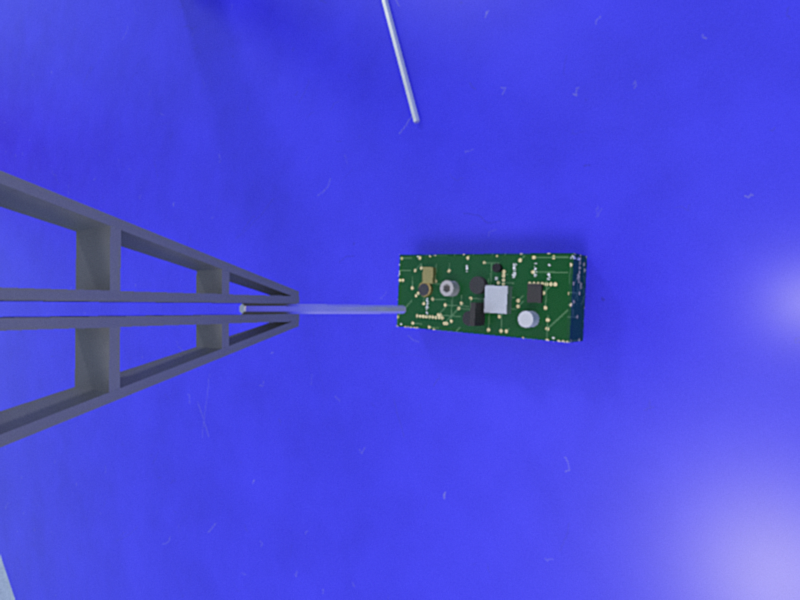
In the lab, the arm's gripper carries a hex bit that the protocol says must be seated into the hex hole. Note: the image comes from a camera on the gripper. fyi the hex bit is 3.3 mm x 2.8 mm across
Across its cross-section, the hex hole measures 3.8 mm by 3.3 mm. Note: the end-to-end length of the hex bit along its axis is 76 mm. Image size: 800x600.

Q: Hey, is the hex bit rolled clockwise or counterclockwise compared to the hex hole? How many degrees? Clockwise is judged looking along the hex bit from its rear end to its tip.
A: Unclear from this view: somewhere between 21° clockwise and 15° counterclockwise. I'd look again from closer, or from another side.
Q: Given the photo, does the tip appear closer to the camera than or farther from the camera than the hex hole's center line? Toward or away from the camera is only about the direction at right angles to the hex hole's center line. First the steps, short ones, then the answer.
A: Tip at (403, 309), hex hole at (446, 288)
Gap along the axis ≈ 19.4 mm
Pushed straight in, it lands at (431, 309)
Its miss has a component of 14.8 px farther from the camera
Scale that way ≈ 1.98 px/mm
Offset = 14.8 / 1.98 = 7.5 mm
Final answer: farther
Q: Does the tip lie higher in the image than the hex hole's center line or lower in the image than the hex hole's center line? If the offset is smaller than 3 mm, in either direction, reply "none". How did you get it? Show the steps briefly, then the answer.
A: Tip at (403, 309), hex hole at (446, 288)
Gap along the axis ≈ 19.4 mm
Pushed straight in, it lands at (431, 309)
Its miss has a component of 21.8 px down in the image
Scale that way ≈ 2.38 px/mm
Offset = 21.8 / 2.38 = 9.2 mm
Final answer: lower
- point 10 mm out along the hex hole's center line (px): (433, 287)
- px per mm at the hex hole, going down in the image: 2.4
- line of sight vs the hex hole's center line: 33°
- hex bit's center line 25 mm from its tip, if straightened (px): (361, 309)
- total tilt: 0°
